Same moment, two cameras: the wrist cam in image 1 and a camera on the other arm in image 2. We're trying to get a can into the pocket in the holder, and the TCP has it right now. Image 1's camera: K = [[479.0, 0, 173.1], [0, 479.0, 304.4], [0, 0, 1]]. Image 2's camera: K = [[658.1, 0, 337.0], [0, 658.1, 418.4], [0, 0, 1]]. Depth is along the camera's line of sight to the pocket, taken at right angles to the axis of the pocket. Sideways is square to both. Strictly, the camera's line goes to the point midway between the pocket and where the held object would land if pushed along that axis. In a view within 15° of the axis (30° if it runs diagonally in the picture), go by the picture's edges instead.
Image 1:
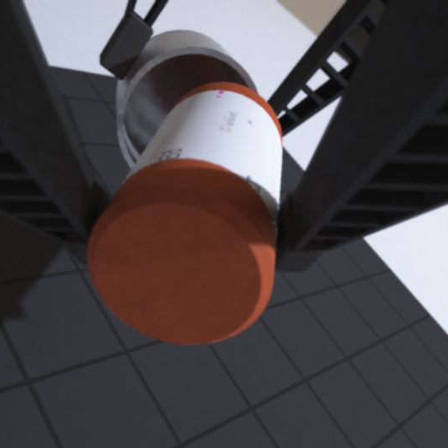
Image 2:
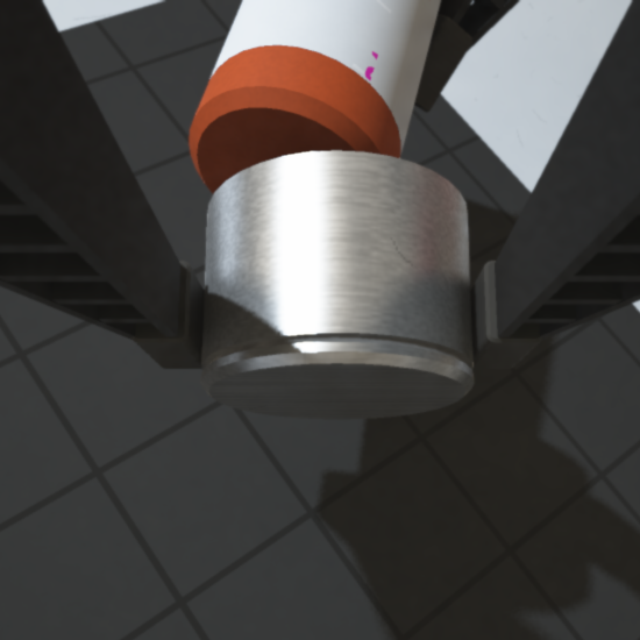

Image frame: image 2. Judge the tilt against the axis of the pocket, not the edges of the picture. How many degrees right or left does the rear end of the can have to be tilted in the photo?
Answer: 14° left.
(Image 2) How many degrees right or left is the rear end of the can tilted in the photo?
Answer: 14° right.
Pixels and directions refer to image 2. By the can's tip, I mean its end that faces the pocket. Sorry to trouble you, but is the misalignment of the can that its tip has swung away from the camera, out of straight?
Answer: No
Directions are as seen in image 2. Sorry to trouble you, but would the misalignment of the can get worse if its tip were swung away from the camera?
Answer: No
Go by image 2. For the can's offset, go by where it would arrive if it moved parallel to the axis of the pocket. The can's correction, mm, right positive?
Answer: 8.7 mm
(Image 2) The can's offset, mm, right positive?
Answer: -8.7 mm
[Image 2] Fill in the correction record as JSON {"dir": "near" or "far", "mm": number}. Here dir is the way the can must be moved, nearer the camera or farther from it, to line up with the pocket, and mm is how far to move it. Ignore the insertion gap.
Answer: {"dir": "far", "mm": 2.7}
